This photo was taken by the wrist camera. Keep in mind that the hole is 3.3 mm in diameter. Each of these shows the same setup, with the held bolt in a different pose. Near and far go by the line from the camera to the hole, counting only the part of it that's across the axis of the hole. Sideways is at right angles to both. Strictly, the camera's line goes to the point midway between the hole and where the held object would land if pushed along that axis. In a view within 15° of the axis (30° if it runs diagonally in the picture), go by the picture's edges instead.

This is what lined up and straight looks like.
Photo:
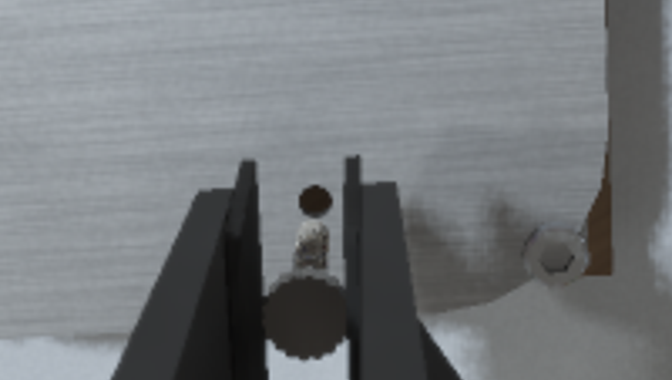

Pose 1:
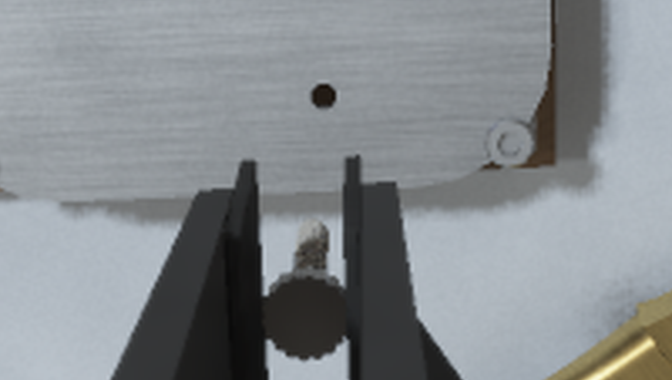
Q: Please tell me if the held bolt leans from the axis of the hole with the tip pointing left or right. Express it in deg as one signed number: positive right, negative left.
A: 0
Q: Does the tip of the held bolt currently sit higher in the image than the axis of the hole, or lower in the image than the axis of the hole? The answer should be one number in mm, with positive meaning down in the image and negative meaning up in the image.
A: -1.0
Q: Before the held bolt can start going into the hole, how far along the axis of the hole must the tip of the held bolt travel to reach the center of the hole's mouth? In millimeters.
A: Hard to tell when looking along the axis: roughly 59 to 86 mm. A look from the side would settle it.

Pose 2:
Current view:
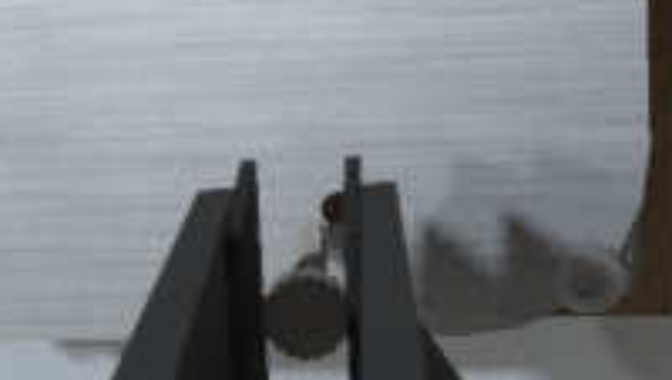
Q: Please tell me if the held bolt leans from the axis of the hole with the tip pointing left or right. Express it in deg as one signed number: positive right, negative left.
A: -11
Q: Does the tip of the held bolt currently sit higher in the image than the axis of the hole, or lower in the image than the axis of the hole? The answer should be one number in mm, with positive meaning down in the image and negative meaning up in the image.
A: 1.9
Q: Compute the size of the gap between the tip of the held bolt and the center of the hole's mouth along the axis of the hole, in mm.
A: 2.7 mm

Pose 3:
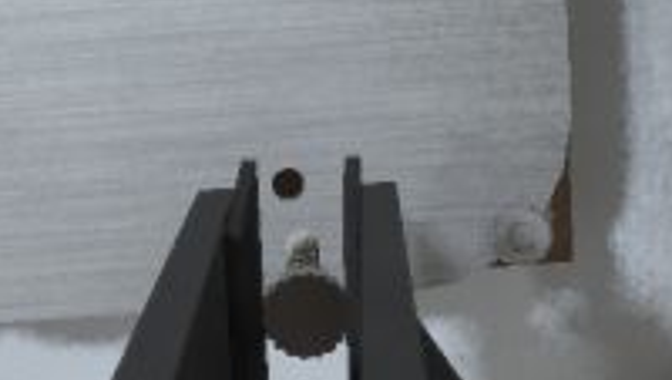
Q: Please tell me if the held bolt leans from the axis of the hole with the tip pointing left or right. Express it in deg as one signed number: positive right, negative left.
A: 0
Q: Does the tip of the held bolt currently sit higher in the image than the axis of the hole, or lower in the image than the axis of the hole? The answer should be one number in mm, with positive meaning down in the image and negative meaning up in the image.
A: 2.1
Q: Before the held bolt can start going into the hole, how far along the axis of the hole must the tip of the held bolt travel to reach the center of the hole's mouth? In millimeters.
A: Hard to tell when looking along the axis: roughly 10 to 31 mm. A look from the side would settle it.

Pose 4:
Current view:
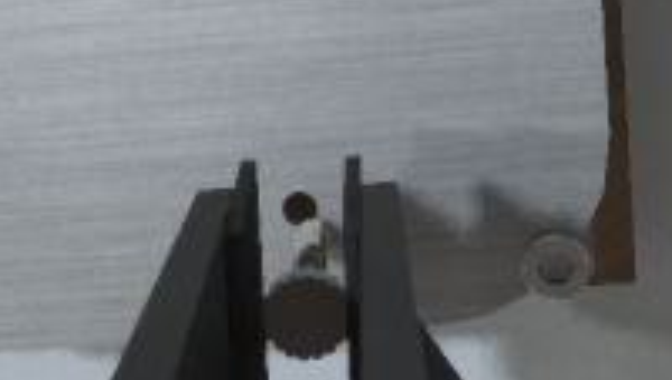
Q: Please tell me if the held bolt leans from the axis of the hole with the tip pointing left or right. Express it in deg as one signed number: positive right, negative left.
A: -5
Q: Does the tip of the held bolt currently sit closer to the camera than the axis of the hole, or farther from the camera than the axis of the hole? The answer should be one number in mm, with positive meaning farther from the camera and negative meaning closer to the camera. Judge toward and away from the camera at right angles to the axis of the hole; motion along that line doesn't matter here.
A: 1.2
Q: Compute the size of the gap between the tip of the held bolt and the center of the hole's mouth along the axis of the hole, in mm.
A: 1.6 mm

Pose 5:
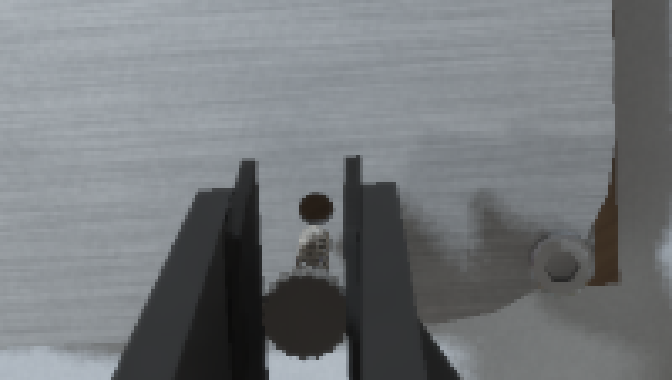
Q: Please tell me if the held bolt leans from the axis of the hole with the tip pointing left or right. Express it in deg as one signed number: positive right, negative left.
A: 0
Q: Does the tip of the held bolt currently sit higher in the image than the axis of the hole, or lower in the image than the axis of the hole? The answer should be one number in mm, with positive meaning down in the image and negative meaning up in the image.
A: 0.9
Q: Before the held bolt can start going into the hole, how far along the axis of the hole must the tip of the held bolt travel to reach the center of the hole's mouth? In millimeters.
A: Hard to tell when looking along the axis: roughly 0 to 21 mm. A look from the side would settle it.

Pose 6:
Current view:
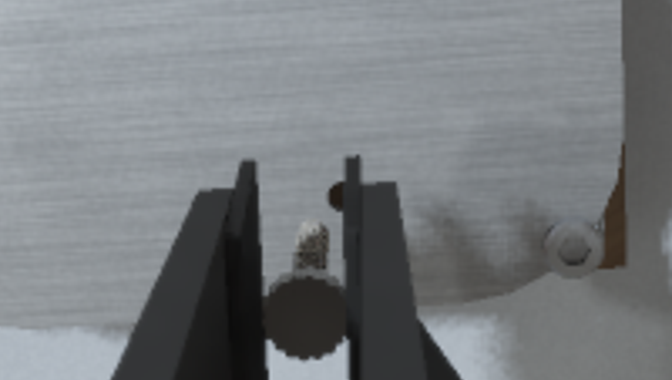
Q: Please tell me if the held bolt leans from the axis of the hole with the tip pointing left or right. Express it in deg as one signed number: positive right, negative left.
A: 0
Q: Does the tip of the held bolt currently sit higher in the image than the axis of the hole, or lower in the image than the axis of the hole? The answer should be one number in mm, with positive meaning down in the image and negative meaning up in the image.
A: -1.7
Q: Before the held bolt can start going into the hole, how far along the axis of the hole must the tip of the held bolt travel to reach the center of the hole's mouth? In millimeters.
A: Hard to tell when looking along the axis: roughly 13 to 34 mm. A look from the side would settle it.

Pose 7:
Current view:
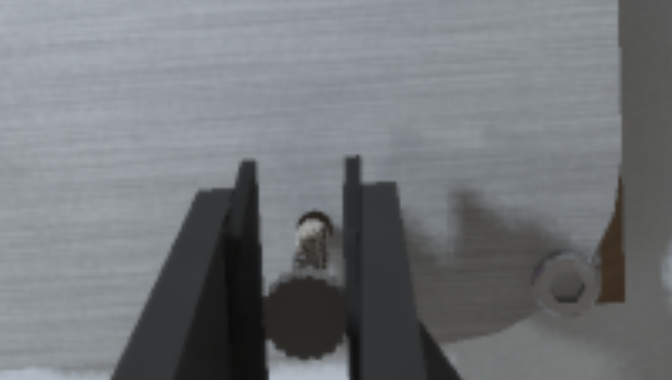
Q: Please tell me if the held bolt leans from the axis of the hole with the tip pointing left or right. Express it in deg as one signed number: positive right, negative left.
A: 0
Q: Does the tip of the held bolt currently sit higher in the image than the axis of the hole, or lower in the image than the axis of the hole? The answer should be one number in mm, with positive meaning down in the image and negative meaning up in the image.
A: -0.1
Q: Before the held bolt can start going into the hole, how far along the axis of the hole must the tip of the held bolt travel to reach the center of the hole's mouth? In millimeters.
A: Hard to tell when looking along the axis: roughly 0 to 15 mm. A look from the side would settle it.
